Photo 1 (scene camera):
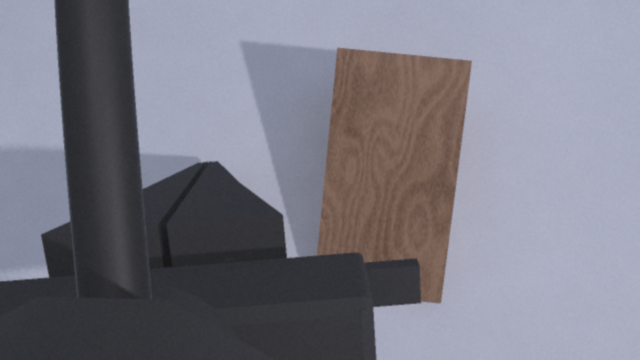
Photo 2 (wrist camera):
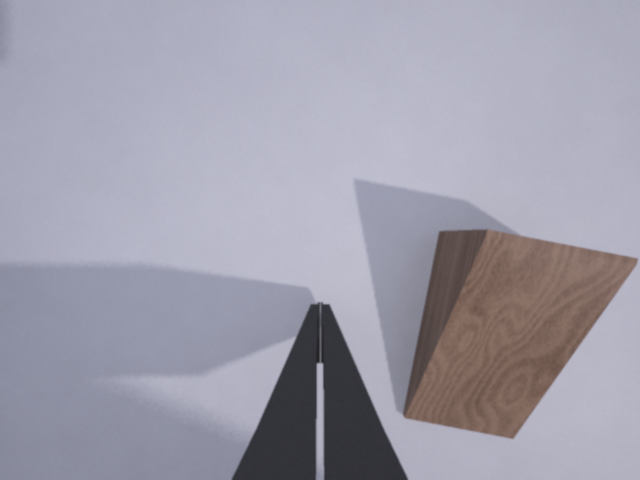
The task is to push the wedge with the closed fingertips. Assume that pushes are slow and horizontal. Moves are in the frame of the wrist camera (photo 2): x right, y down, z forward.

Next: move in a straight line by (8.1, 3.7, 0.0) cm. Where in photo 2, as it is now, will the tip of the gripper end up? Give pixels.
(506, 399)

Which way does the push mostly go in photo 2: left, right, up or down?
right

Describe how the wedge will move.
It slides, and turns counterclockwise by about 50° (seen from above).
